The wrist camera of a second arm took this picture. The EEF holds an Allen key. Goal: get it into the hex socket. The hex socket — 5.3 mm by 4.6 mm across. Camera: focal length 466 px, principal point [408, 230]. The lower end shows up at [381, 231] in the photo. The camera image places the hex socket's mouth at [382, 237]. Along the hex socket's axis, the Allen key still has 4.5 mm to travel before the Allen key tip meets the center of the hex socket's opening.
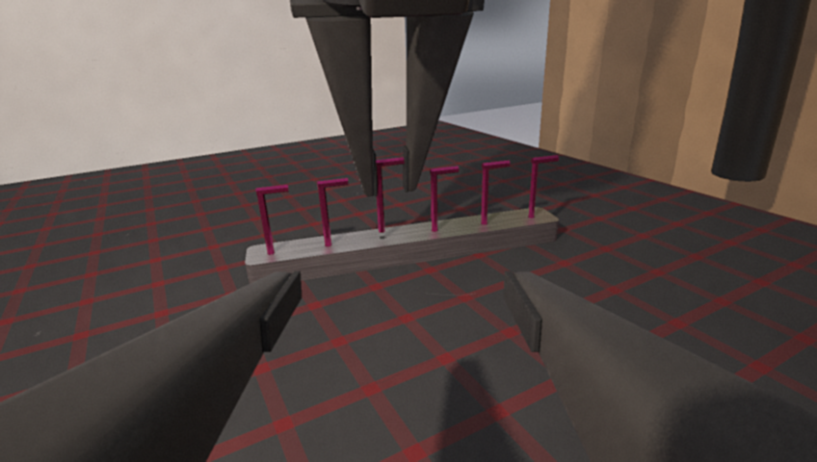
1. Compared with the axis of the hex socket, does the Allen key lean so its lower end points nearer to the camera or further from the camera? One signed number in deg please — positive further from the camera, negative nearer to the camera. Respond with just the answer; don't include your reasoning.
+1.1
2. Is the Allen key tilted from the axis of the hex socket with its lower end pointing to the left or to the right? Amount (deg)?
0.4° left
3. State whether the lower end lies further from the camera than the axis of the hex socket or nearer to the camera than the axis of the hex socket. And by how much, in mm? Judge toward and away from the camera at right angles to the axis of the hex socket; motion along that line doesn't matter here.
1.0 mm nearer
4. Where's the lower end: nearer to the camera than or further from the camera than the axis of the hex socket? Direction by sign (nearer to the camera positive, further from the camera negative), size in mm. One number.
+1.0
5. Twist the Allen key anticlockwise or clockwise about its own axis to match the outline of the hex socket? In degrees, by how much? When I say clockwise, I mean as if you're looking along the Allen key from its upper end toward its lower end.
Can't tell exactly from this view: probably between 56.0° clockwise and 12.0° anticlockwise. I'd look again from closer, or from another side.
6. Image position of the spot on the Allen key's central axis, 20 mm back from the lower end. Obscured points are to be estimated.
[380, 203]
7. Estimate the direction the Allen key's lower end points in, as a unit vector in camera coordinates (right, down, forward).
[0.03, 0.91, 0.42]
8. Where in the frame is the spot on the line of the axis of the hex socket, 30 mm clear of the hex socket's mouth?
[380, 194]
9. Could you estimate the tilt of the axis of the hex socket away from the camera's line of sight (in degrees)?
65.3
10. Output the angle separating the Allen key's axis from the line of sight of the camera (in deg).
65.0
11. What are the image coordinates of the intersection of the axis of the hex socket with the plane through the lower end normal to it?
[382, 231]
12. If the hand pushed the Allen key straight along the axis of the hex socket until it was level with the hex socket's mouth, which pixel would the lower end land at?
[382, 238]
